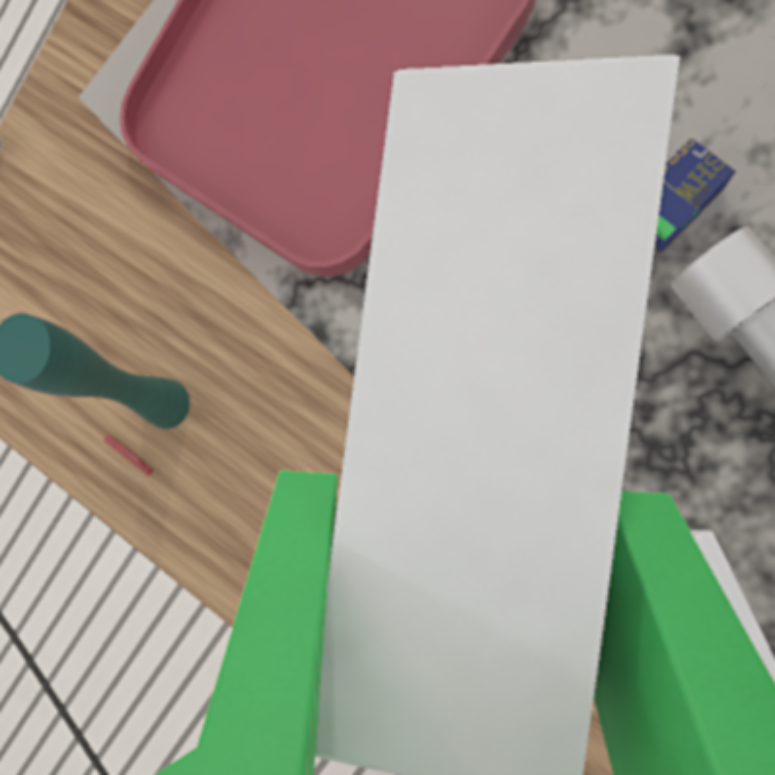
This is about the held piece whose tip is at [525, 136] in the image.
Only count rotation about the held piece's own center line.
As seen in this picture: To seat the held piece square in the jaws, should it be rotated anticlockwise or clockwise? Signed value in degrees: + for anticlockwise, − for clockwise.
-11
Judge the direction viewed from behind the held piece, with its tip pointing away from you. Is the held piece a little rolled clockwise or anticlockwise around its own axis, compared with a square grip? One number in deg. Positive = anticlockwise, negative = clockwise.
11
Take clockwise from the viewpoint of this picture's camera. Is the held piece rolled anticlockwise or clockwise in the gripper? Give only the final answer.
anticlockwise
